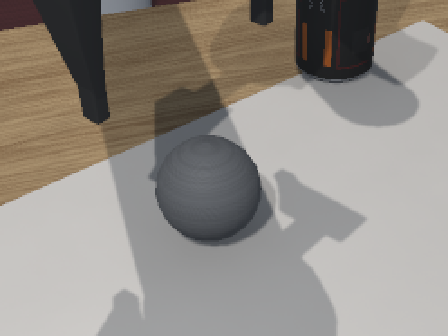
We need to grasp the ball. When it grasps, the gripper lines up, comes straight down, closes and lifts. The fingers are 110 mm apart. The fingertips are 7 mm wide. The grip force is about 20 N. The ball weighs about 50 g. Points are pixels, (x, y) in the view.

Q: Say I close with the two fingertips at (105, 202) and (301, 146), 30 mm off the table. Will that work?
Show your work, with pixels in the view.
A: Way in: clear.
The fingers overlap it by 23 mm from their tips.
Width at the pads: 52 mm
Once gripped, the pads press on it about 15° from head-on.
Weight: about 50 g
Center of mass: (208, 188), 8 mm horizontally from the middle of where it's gripped
The pads can hold that.
Answer: Yes.
